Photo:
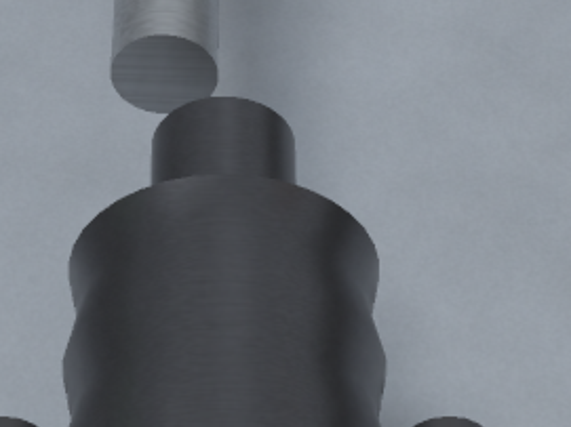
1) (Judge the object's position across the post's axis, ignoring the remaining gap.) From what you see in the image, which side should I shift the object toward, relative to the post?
The left

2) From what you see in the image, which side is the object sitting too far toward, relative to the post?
The right

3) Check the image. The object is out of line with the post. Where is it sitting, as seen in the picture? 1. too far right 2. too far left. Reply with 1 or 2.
1

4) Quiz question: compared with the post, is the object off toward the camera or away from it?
Away from it
